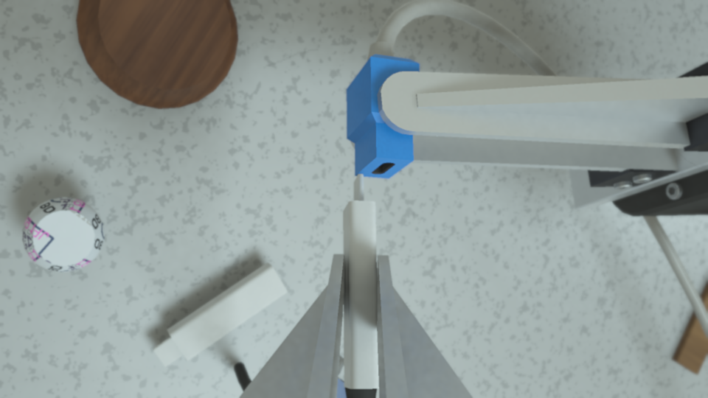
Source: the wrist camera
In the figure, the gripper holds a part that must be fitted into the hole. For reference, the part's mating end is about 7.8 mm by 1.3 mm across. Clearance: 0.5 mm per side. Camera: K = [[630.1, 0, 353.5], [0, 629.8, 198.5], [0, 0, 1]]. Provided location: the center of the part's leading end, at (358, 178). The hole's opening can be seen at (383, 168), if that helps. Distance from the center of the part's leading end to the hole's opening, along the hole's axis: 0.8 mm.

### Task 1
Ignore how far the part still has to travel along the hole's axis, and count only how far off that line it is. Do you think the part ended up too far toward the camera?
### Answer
No

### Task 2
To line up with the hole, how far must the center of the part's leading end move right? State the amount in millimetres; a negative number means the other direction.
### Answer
+5.7

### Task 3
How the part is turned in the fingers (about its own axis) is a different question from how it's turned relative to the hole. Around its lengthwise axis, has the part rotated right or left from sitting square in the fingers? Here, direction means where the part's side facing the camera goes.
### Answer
right

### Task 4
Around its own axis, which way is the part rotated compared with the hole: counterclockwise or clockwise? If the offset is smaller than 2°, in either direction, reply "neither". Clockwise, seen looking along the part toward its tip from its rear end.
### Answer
counterclockwise

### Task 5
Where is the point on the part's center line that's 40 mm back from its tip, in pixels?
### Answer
(360, 355)

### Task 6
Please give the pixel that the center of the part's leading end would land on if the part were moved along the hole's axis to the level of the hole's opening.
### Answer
(358, 174)
